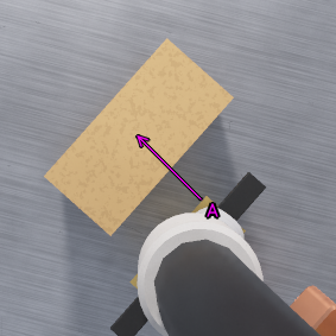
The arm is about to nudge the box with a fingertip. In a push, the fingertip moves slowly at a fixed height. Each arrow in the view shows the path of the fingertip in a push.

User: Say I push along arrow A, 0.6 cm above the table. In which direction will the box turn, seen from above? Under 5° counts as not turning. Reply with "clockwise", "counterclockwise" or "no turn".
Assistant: no turn
